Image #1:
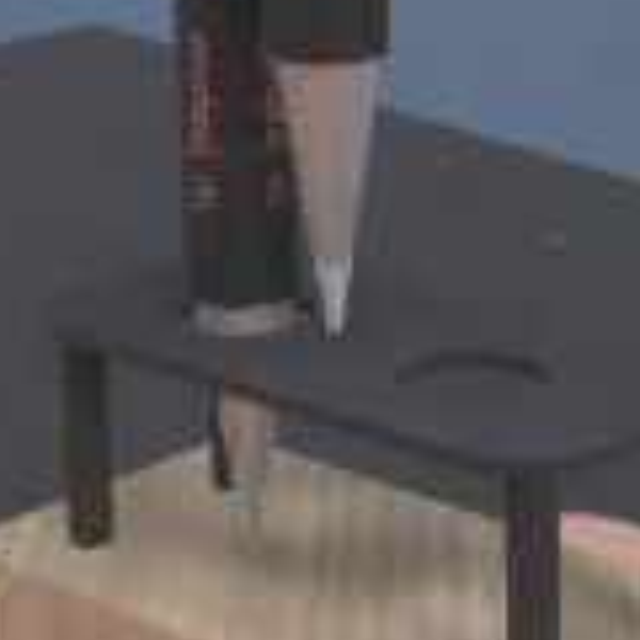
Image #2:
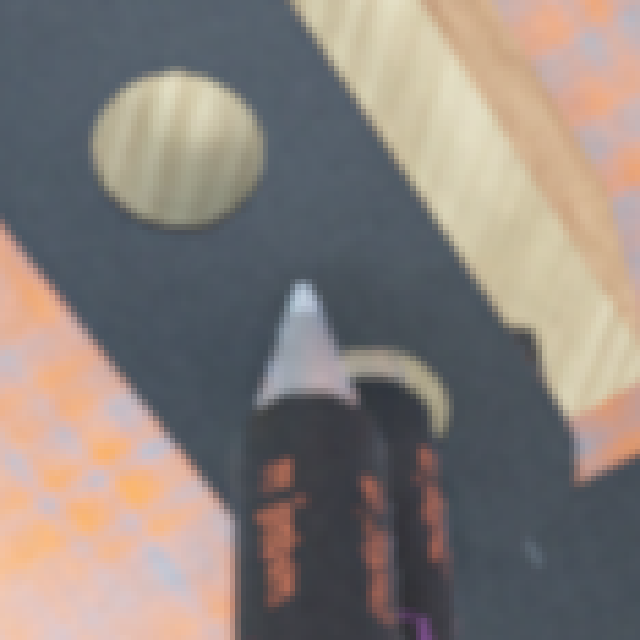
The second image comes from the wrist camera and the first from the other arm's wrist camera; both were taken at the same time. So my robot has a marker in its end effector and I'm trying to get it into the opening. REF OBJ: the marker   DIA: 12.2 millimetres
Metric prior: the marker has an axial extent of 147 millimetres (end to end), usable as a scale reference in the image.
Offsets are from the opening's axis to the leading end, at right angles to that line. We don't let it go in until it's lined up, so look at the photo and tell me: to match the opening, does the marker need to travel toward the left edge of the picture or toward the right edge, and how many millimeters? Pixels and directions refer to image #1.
Toward the right edge, 13.3 mm
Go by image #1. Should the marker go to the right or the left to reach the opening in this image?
The right
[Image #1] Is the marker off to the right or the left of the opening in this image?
The left
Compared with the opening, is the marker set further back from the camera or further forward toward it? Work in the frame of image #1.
Further back
